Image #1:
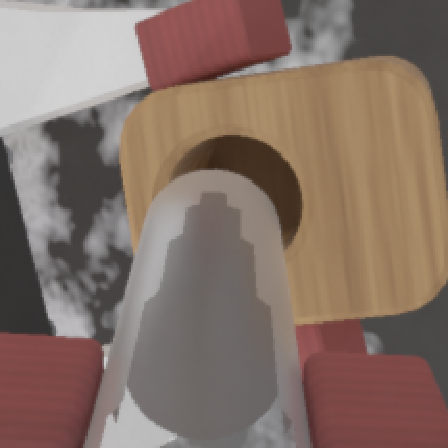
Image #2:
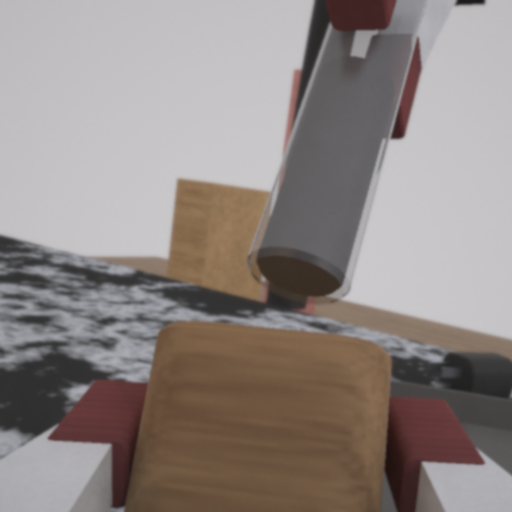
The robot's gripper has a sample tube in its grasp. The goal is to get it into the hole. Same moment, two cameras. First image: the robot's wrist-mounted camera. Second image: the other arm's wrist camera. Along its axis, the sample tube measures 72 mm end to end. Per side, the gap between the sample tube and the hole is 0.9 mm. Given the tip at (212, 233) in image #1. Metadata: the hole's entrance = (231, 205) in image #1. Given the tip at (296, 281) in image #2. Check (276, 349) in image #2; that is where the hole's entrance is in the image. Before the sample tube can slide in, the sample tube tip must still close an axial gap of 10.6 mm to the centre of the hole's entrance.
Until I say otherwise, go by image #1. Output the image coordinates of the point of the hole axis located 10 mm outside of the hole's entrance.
(218, 216)

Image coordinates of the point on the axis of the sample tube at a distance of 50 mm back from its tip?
(201, 415)

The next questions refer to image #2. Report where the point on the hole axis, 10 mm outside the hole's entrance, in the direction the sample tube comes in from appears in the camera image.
(284, 286)

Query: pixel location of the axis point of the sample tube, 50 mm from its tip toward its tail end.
(368, 48)

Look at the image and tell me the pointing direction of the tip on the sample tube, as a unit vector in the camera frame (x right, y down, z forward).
[-0.28, 0.87, -0.40]

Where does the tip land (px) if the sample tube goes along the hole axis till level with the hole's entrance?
(288, 349)

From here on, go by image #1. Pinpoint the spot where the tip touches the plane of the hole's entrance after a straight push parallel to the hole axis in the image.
(226, 220)

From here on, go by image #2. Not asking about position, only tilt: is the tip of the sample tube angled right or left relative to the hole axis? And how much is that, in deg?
Left, 9°

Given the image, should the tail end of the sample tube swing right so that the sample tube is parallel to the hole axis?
No

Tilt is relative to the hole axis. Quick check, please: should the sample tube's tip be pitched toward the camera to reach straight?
No

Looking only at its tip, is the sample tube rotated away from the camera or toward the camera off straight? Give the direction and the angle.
Toward the camera, 7°

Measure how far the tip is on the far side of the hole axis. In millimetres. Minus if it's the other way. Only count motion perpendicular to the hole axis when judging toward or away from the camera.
-1.1

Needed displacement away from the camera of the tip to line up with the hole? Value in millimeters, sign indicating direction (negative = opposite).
+1.1

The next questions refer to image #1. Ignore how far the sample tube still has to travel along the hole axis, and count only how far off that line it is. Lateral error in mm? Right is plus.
-0.7 mm

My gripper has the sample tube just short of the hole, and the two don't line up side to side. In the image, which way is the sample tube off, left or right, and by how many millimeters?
Left, 0.7 mm
